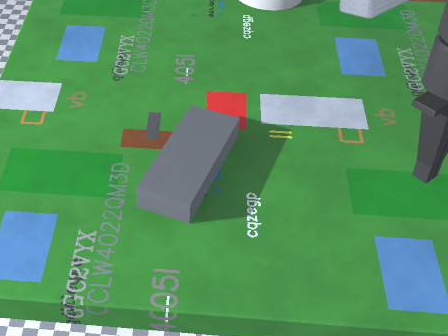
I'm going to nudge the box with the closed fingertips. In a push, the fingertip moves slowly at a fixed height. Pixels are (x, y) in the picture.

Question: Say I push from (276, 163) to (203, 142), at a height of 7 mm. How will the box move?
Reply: It slides, and turns counterclockwise by about 25° (seen from above).
